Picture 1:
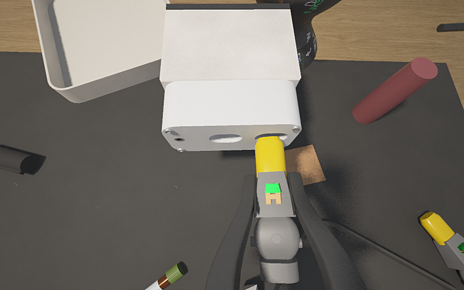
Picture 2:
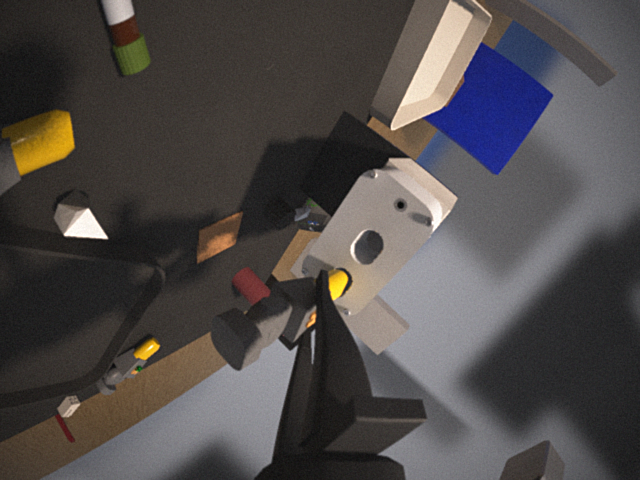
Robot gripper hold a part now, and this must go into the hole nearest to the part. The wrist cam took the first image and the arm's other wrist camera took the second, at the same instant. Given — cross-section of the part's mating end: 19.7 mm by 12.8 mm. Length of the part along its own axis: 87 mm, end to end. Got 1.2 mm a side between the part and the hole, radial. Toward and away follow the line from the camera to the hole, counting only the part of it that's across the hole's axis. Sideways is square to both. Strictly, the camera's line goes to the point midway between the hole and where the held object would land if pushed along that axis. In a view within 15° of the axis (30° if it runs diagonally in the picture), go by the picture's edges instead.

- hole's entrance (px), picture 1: (271, 137)
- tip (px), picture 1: (268, 138)
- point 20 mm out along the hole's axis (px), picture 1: (274, 165)
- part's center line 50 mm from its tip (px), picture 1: (274, 213)
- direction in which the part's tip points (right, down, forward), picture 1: [-0.04, -0.97, 0.23]
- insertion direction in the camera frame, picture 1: [-0.03, -0.95, 0.32]
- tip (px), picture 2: (339, 281)
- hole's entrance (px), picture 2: (338, 282)
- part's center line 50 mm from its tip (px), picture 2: (285, 312)
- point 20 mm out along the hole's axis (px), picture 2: (321, 295)
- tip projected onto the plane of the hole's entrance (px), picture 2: (339, 280)
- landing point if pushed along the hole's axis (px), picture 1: (268, 137)
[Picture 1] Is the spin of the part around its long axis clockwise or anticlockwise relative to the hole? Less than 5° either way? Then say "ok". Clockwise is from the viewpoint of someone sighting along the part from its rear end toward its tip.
anticlockwise
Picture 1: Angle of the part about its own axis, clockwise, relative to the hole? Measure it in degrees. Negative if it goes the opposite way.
-12
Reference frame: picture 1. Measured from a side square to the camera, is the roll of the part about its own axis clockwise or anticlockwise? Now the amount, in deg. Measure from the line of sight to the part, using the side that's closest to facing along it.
0°
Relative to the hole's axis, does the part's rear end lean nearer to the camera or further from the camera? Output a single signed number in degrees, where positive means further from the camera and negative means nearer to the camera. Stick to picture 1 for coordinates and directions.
5
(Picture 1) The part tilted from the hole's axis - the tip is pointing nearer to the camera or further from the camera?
nearer
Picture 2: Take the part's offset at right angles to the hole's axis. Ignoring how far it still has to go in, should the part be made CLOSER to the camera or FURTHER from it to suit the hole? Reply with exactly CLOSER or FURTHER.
FURTHER
